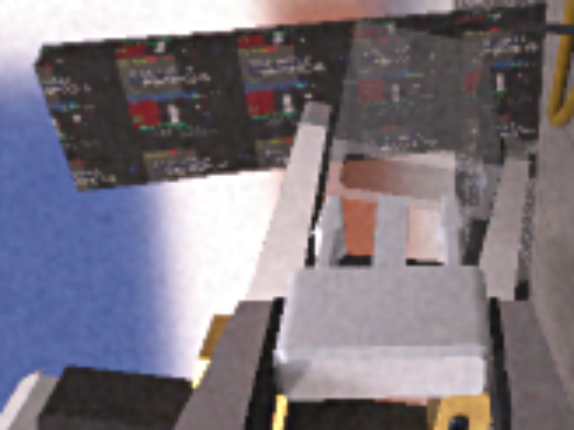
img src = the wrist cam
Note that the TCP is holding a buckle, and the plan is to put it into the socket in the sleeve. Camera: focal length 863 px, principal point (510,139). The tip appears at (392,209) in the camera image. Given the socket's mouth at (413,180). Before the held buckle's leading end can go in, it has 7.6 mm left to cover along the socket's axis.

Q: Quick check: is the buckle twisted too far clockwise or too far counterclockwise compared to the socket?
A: counterclockwise
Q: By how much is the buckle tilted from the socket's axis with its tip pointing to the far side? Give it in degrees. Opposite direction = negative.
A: 0
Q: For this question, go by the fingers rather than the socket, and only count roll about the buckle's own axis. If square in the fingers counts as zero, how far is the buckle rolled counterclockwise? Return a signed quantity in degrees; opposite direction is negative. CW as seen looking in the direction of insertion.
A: 1
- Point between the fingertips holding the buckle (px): (387,319)
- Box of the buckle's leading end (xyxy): [326, 194, 457, 224]
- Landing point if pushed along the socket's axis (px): (394,182)
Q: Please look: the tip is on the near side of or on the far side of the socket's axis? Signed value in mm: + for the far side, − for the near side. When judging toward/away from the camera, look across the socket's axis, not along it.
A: 1
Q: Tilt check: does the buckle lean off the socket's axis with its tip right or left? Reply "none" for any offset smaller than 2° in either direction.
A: none
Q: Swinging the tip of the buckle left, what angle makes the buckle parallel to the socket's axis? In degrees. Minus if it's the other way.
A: -1
